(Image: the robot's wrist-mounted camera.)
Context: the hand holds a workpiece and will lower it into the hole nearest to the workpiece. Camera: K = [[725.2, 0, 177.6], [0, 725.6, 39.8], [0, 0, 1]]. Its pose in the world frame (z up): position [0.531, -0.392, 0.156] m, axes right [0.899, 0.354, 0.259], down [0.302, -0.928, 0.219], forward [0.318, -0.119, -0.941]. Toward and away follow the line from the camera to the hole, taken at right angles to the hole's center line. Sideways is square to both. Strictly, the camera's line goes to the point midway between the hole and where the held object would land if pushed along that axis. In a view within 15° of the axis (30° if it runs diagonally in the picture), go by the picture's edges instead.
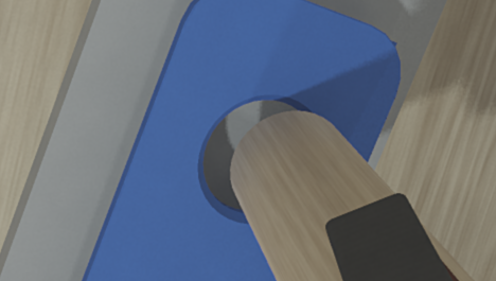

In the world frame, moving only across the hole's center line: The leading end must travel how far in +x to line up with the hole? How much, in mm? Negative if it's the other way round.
-4.3

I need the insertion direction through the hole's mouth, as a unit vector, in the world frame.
[0.00, 0.00, -1.00]

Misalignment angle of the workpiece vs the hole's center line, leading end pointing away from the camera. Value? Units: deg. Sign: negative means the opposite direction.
1

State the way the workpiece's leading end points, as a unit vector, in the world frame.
[0.07, 0.10, -0.99]

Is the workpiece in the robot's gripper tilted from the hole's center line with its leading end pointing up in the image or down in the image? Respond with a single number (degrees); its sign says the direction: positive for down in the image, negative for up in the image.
-7

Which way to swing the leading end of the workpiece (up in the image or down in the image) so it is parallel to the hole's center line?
down

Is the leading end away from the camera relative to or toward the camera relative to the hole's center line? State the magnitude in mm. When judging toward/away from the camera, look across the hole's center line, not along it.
away, 3.2 mm
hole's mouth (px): (263, 160)
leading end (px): (289, 167)
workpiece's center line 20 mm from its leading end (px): (316, 208)
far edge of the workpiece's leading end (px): (325, 203)
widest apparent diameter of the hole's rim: 122 px
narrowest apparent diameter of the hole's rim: 106 px
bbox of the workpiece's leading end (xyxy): [230, 110, 346, 220]
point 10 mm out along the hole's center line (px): (279, 176)
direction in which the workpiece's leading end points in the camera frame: [-0.16, -0.29, 0.94]
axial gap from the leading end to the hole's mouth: 5.4 mm
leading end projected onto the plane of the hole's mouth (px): (280, 158)
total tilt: 7 degrees
